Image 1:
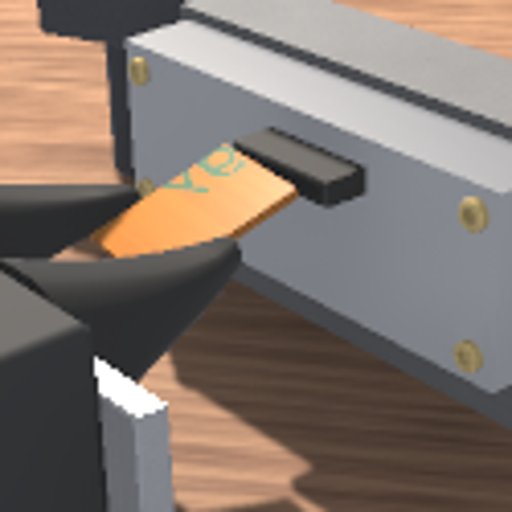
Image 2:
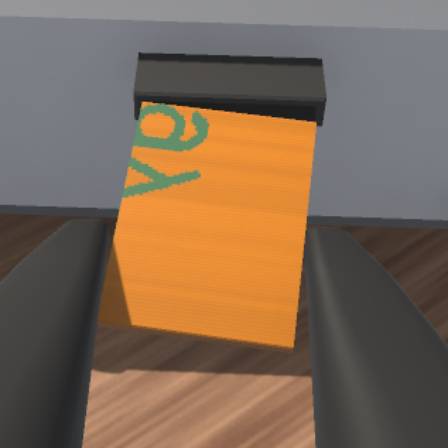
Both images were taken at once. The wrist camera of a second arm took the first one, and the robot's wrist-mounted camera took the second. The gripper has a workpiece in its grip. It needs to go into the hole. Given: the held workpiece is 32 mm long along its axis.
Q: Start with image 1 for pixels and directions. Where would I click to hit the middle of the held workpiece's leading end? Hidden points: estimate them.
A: x=262, y=169
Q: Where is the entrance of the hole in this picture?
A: x=277, y=174
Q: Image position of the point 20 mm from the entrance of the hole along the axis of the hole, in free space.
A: x=191, y=206
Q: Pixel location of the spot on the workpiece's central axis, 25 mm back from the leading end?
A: x=152, y=243
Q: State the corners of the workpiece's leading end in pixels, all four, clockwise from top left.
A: x=226, y=143, x=296, y=187, x=300, y=196, x=229, y=152
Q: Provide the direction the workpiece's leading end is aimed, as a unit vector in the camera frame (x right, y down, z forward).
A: [0.82, -0.56, 0.14]
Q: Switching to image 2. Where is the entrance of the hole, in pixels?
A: x=229, y=110
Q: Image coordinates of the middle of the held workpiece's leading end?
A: x=228, y=115
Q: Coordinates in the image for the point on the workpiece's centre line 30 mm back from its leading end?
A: x=196, y=322
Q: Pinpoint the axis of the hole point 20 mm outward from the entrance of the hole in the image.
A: x=228, y=210
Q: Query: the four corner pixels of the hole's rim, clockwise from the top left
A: x=142, y=100, x=316, y=106, x=314, y=121, x=143, y=115
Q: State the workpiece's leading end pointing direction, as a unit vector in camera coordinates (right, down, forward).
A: [0.15, -0.88, 0.44]
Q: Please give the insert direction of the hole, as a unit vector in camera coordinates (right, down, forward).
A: [0.03, -0.70, 0.72]
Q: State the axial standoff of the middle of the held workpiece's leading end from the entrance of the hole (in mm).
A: 3.5 mm
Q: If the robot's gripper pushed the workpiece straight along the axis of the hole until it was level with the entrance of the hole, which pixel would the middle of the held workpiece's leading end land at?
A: x=228, y=99
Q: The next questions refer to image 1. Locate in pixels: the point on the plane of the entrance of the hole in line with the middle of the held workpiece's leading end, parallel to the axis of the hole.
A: x=276, y=164
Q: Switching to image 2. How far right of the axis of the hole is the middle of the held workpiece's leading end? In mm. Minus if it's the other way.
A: 0.0
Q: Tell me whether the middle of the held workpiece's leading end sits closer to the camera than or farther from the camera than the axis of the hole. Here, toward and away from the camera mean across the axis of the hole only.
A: closer
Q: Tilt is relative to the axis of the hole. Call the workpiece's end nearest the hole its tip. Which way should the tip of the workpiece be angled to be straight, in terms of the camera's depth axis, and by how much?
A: Away from the camera, 19°
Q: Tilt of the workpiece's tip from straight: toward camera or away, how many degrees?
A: Toward, 19°
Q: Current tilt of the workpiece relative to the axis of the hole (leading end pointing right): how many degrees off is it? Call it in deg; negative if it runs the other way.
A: 7
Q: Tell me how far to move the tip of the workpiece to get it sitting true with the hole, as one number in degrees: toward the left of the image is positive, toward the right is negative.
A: 7°
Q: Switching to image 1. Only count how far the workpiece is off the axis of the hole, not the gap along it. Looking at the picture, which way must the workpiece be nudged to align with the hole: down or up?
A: Down
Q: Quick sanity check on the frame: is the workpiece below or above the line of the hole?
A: Above
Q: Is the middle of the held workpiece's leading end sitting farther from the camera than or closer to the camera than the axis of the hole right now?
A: closer
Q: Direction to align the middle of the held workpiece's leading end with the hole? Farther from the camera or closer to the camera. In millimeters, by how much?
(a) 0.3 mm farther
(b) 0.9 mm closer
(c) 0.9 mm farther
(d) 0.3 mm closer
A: c
